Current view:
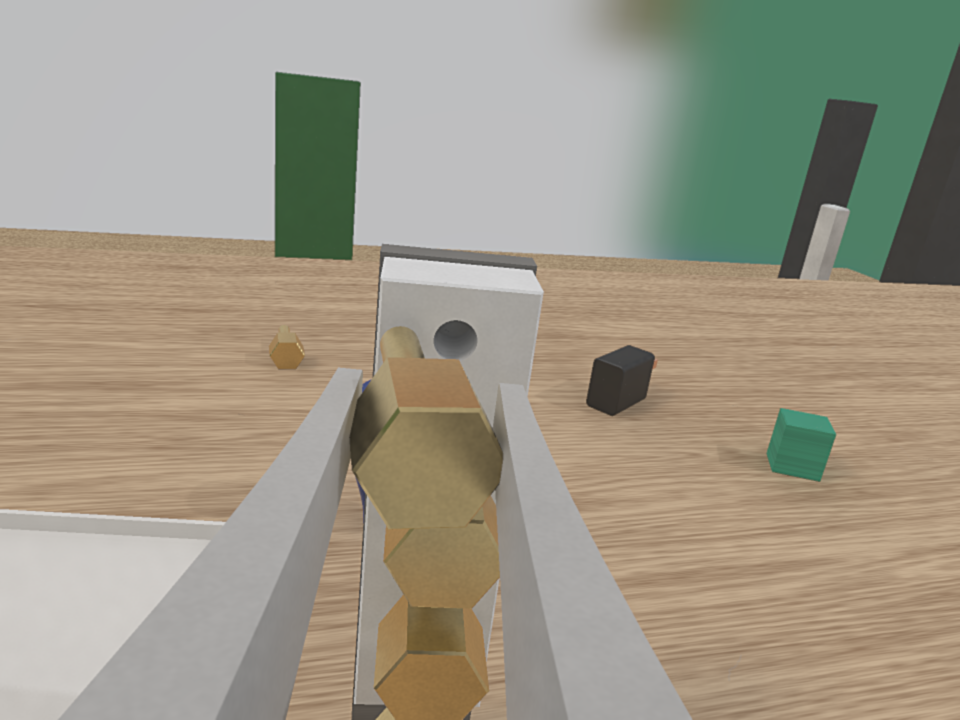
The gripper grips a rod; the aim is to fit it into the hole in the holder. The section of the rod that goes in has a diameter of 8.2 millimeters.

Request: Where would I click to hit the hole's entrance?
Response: x=455, y=341
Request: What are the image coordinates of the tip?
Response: x=399, y=344
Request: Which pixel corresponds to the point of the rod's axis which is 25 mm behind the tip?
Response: x=413, y=395
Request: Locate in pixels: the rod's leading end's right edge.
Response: x=418, y=342
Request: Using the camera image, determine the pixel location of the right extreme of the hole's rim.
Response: x=477, y=340
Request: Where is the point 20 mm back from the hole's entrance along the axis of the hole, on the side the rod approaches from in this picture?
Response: x=460, y=378
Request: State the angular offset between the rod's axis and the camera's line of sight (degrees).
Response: 22
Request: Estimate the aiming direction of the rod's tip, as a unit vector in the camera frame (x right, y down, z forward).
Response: [-0.20, -0.39, 0.90]
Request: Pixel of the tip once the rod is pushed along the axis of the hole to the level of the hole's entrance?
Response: x=399, y=338
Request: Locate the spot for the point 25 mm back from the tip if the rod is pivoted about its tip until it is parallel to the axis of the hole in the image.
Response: x=395, y=394
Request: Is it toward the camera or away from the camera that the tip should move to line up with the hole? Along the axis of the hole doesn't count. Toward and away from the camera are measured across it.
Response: away
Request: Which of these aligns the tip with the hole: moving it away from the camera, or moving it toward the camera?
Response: away
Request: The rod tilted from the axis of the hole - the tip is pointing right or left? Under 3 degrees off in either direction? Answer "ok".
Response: left
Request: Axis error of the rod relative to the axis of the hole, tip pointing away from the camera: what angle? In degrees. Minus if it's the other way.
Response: -1
